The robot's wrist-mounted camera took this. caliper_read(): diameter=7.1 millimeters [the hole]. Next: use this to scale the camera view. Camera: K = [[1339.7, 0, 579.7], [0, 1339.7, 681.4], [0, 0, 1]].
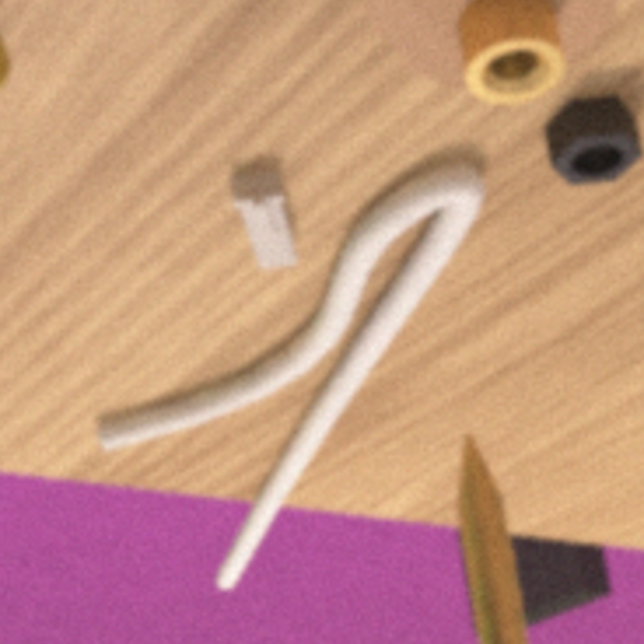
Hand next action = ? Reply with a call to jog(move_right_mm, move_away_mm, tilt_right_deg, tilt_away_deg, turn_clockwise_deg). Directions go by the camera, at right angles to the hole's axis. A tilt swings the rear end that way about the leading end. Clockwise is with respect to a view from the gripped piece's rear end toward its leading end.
jog(14.4, 4.5, 0, 1, 0)
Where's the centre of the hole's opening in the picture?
x=515, y=72
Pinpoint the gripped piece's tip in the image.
x=468, y=435
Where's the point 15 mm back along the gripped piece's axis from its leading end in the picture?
x=487, y=547
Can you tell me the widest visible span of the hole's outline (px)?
52
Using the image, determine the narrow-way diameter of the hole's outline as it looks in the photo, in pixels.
32
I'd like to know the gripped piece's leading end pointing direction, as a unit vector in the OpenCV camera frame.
[-0.17, -0.97, 0.18]
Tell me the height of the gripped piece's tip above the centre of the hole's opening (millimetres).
51.9
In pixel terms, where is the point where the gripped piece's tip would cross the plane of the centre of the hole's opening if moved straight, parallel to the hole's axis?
x=407, y=70
